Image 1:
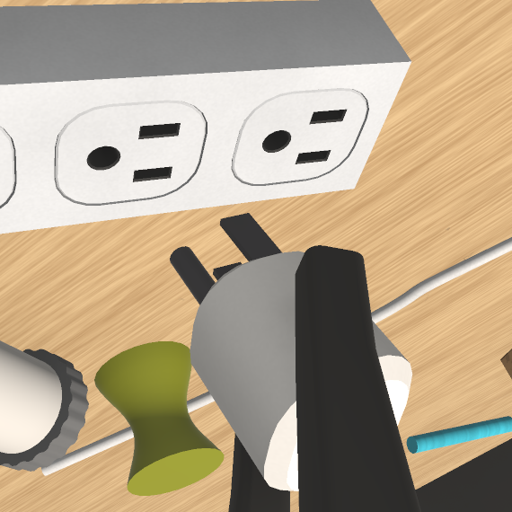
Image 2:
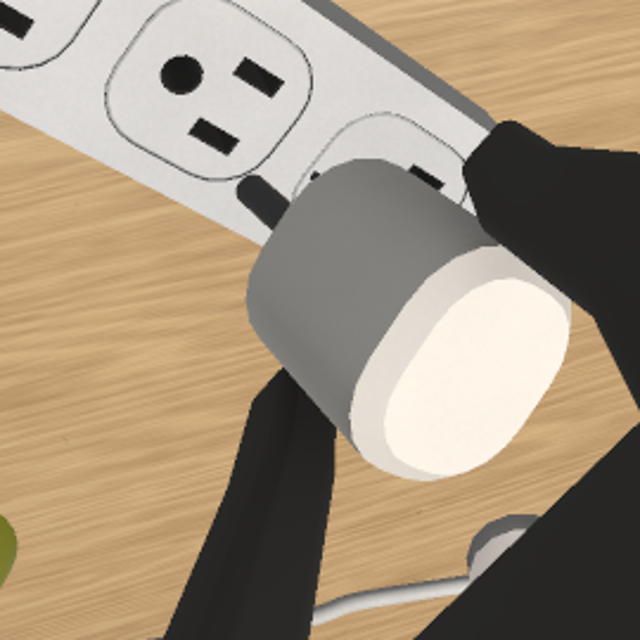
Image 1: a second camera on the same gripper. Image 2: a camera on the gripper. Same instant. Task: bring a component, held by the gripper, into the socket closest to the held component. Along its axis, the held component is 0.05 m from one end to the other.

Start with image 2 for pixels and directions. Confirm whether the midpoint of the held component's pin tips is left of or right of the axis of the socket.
Right

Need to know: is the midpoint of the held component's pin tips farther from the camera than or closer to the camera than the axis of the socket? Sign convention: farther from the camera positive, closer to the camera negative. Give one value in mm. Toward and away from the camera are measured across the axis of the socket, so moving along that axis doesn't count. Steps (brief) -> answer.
Image 2: tip at (278, 203), socket at (211, 92)
Image 1: tip at (206, 248), socket at (132, 155)
Let g be the gap along the axis, d the offset away from image 2's camera, and s the offset to the right in image 2
s ≈ 2.8 mm
In image 2 it looks 18.9 mm out along the axis: 0.45 g + 0.89 d - 0.02 s = 18.9
In image 1 it looks 21.7 mm out along the axis: 0.74 g + 0.53 d - 0.41 s = 21.7
Solving: g = 24.5 mm, d = 8.9 mm
Final answer: 8.9

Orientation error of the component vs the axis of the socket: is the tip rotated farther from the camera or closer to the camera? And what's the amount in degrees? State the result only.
Farther, 1 degree
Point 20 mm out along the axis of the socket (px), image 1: (158, 229)
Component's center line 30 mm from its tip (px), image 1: (283, 350)
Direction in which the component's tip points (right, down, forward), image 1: [-0.50, -0.61, 0.61]
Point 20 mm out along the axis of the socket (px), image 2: (234, 149)
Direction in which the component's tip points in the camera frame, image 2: [-0.48, -0.40, 0.78]
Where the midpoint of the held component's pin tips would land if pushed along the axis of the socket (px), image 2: (245, 129)
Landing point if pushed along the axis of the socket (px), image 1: (172, 160)
